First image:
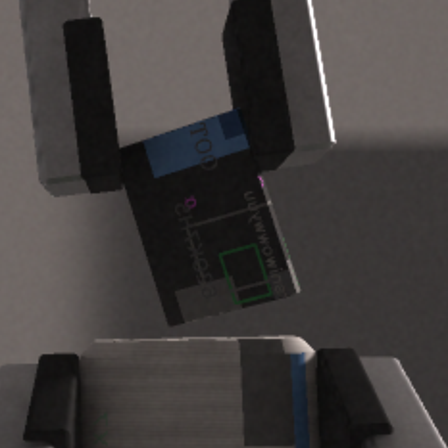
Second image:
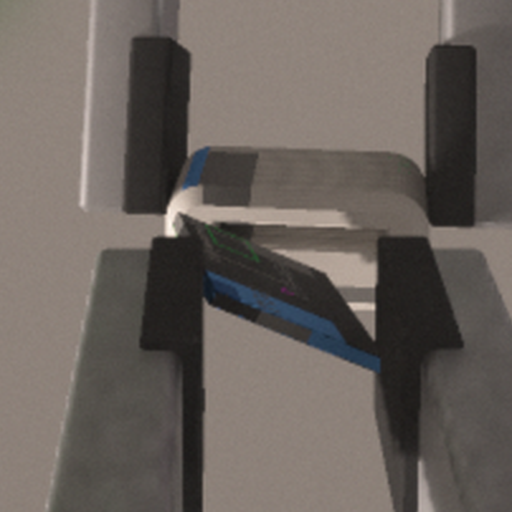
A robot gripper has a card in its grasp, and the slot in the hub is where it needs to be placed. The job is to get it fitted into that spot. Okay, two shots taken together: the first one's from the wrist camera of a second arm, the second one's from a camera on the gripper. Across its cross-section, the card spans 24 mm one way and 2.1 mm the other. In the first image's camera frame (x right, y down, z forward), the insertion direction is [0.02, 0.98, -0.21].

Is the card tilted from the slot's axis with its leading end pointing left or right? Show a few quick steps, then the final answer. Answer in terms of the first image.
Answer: Leading end at [233, 310]
30 mm back along its center line: [178, 140]
If it were straight, that would be at [226, 134]
The difference has a component of 47.5 px left
At about 5.81 px/mm, that's 47.5 / 5.81 = 8.2 mm
Its tail end leans asin(8.2 / 30) = 16° that way, so its leading end points right
Final answer: Right
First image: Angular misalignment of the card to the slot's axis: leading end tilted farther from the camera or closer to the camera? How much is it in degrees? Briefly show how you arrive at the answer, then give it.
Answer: If it were straight, the card would be seen about 90° from end-on
It's seen about 83° from end-on
Its tail end leans 90 - 83 = 7° closer to the camera, so its leading end points farther from the camera
Final answer: Farther, 7°
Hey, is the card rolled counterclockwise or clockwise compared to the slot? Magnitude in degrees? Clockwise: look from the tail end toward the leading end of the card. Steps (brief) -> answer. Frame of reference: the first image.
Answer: Across its leading end, its midline runs from [171, 326] to [299, 293]
Matched to the slot, that would run from [165, 331] to [301, 288]
So it's rolled about 26° clockwise
Final answer: Clockwise, 26°
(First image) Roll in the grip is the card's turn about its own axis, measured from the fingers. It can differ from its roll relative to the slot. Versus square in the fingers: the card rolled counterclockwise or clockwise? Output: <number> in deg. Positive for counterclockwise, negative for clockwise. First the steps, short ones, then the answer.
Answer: Across its leading end, its midline runs from [171, 326] to [299, 293]
Square in the fingers, that would run from [165, 331] to [301, 288]
So it's rolled about 26° clockwise
Final answer: -26
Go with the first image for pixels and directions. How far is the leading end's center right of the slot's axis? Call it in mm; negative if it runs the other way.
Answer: 7.1
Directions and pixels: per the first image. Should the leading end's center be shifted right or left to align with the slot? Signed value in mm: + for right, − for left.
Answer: -7.1
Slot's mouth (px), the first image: [192, 339]
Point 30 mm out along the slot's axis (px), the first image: [186, 161]
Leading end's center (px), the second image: [249, 248]
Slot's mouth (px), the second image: [300, 237]
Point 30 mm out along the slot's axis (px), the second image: [287, 335]
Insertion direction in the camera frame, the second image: [0.11, -0.18, 0.98]
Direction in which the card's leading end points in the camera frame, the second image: [-0.17, -0.08, 0.98]
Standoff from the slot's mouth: 4.7 mm
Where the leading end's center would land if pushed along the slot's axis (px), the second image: [251, 235]
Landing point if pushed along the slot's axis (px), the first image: [234, 338]
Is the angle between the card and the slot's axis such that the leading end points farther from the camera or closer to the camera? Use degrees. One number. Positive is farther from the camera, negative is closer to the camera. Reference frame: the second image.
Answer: 8
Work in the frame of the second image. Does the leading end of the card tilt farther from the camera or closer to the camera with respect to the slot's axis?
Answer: Farther
